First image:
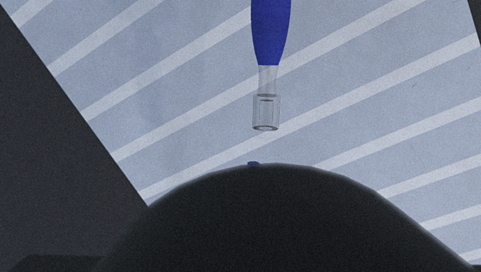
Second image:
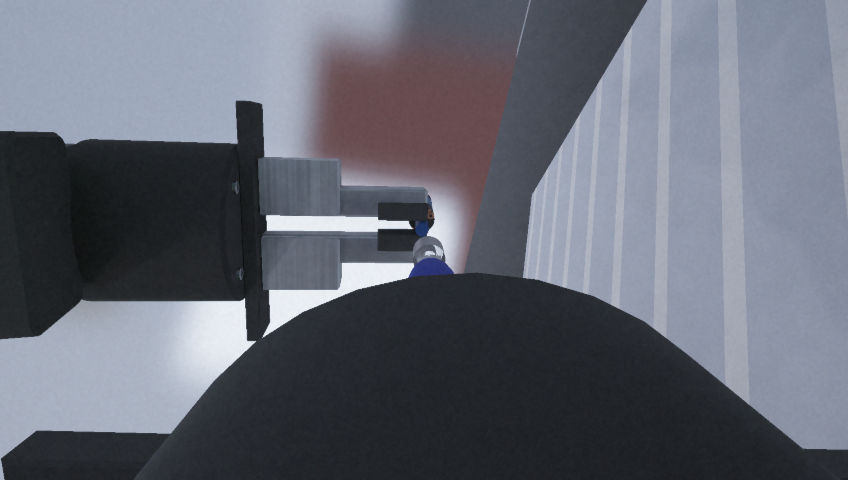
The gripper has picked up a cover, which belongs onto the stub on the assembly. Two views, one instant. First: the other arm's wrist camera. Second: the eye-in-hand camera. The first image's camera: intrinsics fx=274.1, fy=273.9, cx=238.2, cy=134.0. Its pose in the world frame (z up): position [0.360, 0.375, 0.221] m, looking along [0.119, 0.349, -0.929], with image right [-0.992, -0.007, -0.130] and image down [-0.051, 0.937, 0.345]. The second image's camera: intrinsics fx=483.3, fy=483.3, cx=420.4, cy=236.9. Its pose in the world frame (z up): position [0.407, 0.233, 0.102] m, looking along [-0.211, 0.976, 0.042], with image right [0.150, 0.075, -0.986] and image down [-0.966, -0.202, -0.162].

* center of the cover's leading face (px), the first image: (265, 128)
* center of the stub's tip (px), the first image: (253, 163)
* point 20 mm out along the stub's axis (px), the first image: (255, 119)
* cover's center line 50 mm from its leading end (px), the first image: (270, 4)
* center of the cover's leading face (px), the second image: (428, 250)
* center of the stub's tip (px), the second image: (422, 230)
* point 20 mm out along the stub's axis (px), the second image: (422, 240)
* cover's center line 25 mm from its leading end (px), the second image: (430, 268)
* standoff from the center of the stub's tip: 15.7 mm
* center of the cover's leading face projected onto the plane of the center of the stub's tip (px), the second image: (427, 241)
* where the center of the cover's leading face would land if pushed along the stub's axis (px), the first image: (263, 161)
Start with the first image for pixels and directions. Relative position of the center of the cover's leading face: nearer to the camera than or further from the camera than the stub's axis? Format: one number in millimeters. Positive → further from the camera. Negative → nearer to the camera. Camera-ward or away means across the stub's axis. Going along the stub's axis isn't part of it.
2.7
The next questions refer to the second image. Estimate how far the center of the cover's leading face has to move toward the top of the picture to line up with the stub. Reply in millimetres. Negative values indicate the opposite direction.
4.9
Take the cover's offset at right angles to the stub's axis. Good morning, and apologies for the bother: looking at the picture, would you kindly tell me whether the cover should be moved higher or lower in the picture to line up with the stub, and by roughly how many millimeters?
Higher, by 4.9 mm
